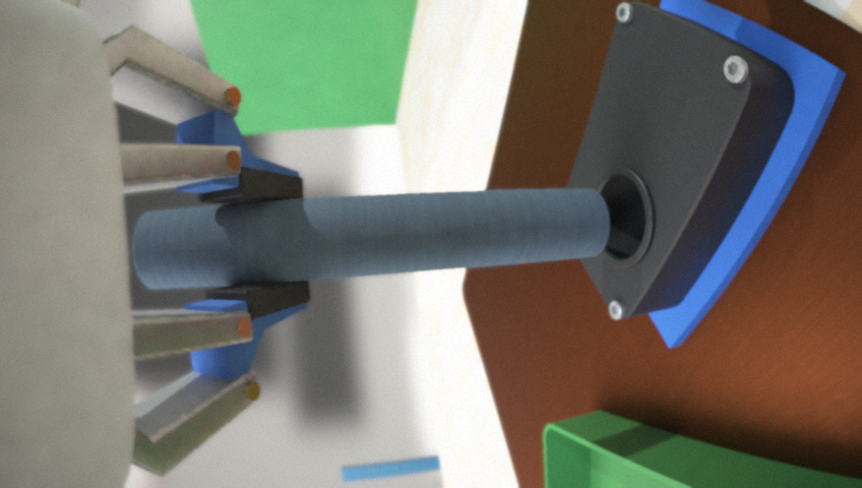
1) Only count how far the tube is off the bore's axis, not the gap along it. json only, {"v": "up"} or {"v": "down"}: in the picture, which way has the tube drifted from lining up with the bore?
{"v": "down"}

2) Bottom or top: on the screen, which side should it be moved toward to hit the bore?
top

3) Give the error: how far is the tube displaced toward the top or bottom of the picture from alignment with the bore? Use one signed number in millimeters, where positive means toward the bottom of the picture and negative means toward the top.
+1.3 mm
